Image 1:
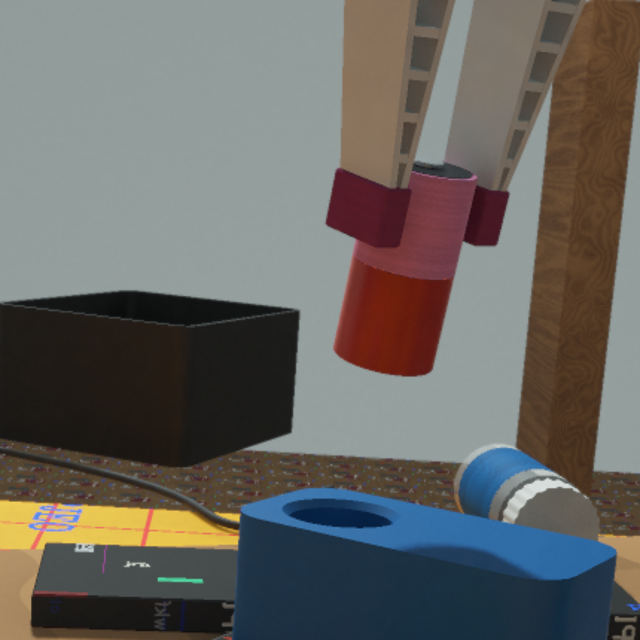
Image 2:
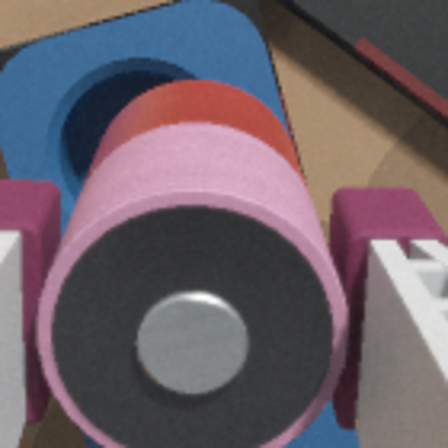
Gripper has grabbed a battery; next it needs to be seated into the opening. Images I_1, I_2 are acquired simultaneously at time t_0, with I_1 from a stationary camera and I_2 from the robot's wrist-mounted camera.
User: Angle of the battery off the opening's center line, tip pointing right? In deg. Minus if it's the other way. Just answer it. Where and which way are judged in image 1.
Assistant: -7
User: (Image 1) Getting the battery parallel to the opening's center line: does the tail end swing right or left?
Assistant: Left
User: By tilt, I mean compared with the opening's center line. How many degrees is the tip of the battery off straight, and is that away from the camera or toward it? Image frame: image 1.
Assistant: 10°, away from the camera
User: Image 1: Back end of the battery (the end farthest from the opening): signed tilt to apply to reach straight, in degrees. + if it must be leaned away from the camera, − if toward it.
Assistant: 10°
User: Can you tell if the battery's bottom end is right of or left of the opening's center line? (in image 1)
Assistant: Right
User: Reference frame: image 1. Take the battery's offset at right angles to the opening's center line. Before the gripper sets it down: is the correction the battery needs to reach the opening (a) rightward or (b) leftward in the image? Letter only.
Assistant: b
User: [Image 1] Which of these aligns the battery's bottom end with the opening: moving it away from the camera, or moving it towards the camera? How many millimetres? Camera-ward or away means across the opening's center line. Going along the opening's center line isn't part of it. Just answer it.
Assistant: Towards, 4.4 mm
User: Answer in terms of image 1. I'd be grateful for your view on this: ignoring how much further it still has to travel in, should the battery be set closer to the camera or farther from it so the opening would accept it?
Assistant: closer
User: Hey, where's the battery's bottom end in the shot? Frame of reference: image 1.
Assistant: [382, 359]
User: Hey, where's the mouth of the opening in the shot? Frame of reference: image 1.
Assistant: [341, 512]
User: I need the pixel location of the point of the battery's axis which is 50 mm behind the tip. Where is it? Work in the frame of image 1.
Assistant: [425, 165]
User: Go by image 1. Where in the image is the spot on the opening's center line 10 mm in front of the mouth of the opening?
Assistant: [344, 474]
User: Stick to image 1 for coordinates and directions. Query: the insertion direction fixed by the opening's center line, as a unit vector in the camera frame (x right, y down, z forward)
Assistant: [-0.07, 0.98, 0.21]
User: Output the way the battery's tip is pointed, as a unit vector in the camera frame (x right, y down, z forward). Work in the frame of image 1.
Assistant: [-0.19, 0.91, 0.37]
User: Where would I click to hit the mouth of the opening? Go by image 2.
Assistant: [139, 152]
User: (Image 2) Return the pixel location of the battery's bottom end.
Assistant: [196, 180]
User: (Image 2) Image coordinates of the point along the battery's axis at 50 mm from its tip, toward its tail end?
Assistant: [192, 340]
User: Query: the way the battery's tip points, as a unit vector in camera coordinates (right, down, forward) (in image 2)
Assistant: [0.01, -0.19, 0.98]
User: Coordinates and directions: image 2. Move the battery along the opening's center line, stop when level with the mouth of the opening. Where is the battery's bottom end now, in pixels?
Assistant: [191, 166]
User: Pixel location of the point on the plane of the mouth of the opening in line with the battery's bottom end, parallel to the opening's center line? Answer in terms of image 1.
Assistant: [370, 511]
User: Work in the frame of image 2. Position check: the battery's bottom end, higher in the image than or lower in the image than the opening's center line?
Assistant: Lower
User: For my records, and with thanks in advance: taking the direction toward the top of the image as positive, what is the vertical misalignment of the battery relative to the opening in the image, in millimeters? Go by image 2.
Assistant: -2.2 mm
